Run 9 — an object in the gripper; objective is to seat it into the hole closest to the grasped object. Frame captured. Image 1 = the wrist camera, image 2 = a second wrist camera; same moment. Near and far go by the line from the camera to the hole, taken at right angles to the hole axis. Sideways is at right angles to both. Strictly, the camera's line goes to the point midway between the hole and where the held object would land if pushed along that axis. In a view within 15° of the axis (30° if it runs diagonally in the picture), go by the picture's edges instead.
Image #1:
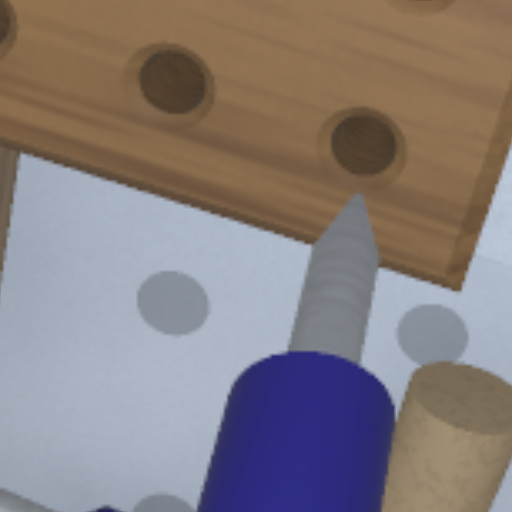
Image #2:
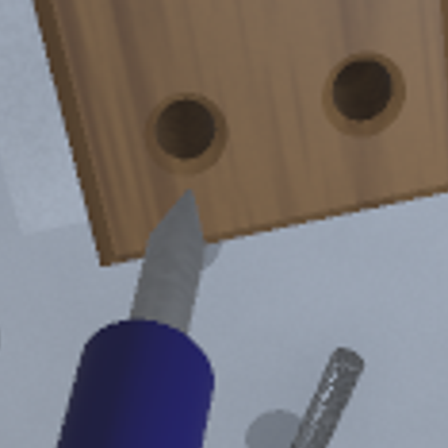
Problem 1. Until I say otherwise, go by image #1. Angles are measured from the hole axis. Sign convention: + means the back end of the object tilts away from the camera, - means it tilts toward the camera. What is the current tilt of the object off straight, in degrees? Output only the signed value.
+12
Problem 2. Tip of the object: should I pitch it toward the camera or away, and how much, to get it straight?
Away, 12°
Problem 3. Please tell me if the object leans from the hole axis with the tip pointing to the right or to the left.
Left
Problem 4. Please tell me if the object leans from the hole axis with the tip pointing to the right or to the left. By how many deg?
Left, 8°
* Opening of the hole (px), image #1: (361, 150)
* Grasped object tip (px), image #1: (358, 197)
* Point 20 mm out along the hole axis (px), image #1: (314, 240)
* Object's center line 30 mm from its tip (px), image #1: (302, 455)
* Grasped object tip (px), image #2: (189, 193)
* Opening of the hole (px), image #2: (186, 135)
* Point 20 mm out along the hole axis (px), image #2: (198, 235)
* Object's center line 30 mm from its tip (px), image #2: (139, 409)
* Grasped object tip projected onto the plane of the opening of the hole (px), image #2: (184, 151)
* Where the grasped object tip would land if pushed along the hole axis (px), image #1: (376, 160)
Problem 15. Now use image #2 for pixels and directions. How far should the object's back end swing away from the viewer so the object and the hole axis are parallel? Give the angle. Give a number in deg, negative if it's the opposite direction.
-8
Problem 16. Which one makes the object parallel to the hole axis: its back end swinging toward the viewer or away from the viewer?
Toward
